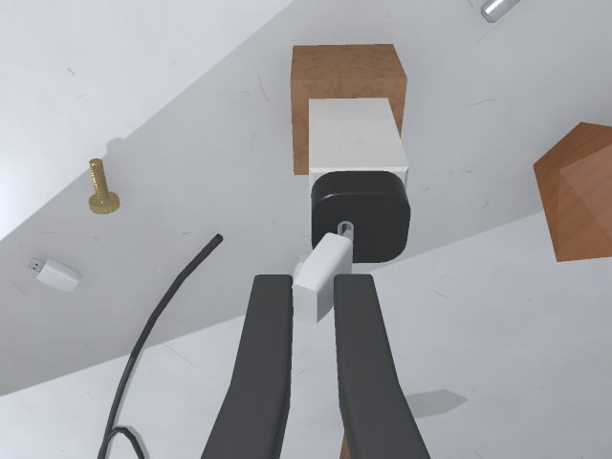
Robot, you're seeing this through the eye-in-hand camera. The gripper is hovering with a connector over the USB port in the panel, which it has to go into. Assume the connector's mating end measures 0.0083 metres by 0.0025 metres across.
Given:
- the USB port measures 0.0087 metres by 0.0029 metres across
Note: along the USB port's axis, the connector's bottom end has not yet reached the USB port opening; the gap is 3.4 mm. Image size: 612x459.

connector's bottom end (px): (349, 241)
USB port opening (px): (345, 235)
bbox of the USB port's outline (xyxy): [339, 223, 350, 247]
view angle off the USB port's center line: 39°
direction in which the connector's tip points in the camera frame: [0.45, -0.55, 0.70]
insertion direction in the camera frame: [0.01, -0.62, 0.78]
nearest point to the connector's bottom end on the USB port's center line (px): (345, 243)
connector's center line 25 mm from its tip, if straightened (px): (355, 307)
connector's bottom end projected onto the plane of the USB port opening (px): (348, 233)
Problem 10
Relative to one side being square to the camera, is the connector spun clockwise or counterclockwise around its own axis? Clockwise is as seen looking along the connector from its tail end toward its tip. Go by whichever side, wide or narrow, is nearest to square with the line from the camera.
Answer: counterclockwise
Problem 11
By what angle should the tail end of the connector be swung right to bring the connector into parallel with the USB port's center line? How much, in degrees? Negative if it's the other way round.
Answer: 26
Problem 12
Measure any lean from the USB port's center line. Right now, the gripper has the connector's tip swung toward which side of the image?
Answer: Right
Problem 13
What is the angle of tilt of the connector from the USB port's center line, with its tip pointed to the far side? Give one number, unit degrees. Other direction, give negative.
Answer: 4
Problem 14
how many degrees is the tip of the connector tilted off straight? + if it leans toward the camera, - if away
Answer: -4°
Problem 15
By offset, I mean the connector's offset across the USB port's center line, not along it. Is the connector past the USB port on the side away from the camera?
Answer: No
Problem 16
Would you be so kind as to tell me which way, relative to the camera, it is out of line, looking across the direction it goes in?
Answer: Toward the camera
